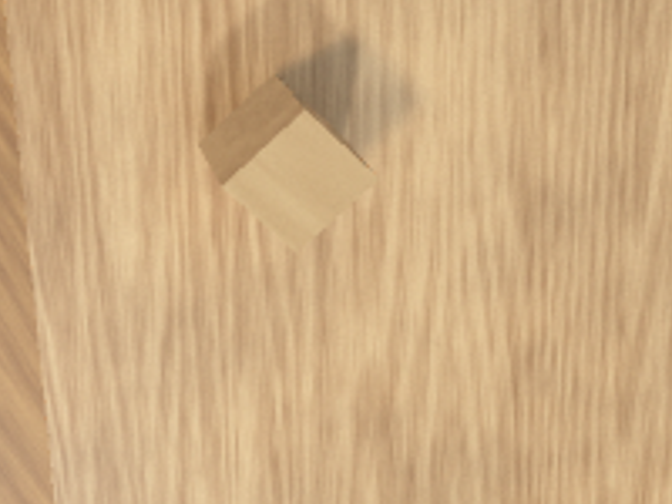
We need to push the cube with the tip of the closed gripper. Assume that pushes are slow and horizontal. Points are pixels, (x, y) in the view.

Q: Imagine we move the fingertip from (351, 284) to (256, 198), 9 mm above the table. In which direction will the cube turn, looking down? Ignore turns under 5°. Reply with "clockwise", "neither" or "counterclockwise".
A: clockwise
